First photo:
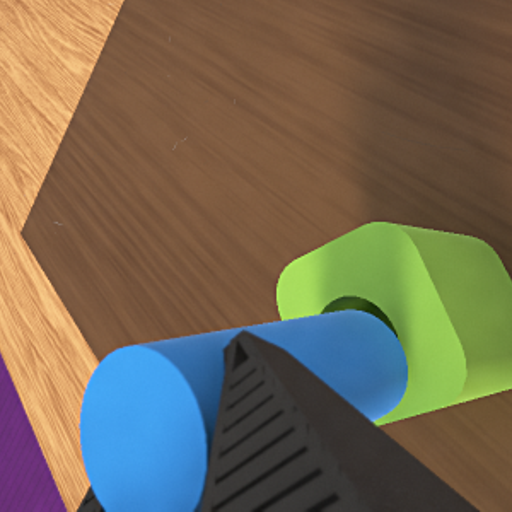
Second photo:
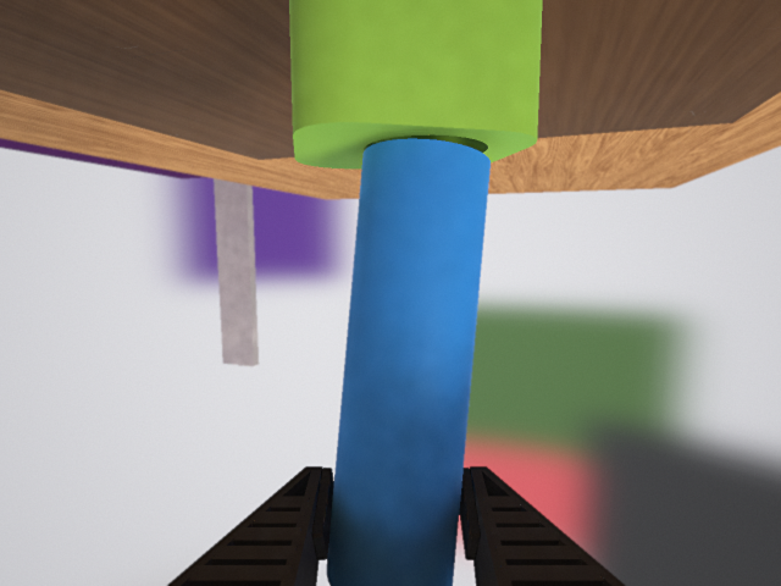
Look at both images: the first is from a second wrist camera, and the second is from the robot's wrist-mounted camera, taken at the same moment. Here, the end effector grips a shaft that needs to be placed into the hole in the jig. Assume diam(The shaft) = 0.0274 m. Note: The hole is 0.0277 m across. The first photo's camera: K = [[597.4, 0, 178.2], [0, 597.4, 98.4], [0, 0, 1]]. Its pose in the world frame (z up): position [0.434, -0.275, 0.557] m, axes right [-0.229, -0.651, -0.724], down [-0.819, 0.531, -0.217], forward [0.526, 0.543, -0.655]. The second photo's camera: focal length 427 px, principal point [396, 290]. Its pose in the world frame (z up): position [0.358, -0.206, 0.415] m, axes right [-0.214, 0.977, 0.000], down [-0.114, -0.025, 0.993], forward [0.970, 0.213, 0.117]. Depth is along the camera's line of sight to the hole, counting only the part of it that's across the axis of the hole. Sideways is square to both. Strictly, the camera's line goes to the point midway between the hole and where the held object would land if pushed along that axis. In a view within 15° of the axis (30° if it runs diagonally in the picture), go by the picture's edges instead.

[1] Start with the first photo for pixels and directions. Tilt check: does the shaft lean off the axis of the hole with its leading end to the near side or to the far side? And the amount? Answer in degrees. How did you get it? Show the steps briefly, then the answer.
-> Leading end at [357, 362]
50 mm back along its center line: [262, 394]
If it were straight, that would be at [236, 379]
The difference has a component of 22.2 px to the near side
At about 3.54 px/mm, that's 22.2 / 3.54 = 6.3 mm
Its back end leans asin(6.3 / 50) = 7° that way, so its leading end points to the far side
Answer: 7° to the far side
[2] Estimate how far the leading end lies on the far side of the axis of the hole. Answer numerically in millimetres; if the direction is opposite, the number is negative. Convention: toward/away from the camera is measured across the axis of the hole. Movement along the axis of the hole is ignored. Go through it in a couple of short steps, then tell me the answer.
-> The first photo: leading end at [357, 362], hole at [354, 347]
The second photo: leading end at [426, 161], hole at [425, 150]
Let g be the gap along the axis, d the offset away from the first photo's camera, and s the offset downward in the first photo
s ≈ 3.9 mm
In the first photo it looks 0.1 mm out along the axis: 0.52 g + 0.85 d - 0.02 s = 0.1
In the second photo it looks 2.4 mm out along the axis: 0.98 g + 0.09 d - 0.18 s = 2.4
Solving: g = 3.3 mm, d = -1.8 mm
Answer: -1.8
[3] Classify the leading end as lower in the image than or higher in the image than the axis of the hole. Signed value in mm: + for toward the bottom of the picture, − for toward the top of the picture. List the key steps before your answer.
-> Leading end at [357, 362], hole at [354, 347]
Gap along the axis ≈ 3.3 mm
Pushed straight in, it lands at [363, 361]
Its miss has a component of 15.4 px toward the bottom of the picture
Scale that way ≈ 3.96 px/mm
Offset = 15.4 / 3.96 = 3.9 mm
Answer: 3.9
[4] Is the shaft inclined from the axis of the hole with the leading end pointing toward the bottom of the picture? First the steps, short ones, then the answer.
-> Leading end at [357, 362]
50 mm back along its center line: [262, 394]
If it were straight, that would be at [236, 379]
The difference has a component of 18.2 px toward the bottom of the picture
At about 5.2 px/mm, that's 18.2 / 5.2 = 3.5 mm
Its back end leans asin(3.5 / 50) = 4° that way, so its leading end points toward the top of the picture
Answer: No
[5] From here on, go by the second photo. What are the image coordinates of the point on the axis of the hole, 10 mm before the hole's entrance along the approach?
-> [425, 195]
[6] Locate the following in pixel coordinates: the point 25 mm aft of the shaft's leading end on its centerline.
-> [416, 276]
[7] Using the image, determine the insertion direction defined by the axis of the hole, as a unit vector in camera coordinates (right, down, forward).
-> [0.00, -0.99, -0.12]
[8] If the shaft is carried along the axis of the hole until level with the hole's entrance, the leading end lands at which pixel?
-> [426, 145]
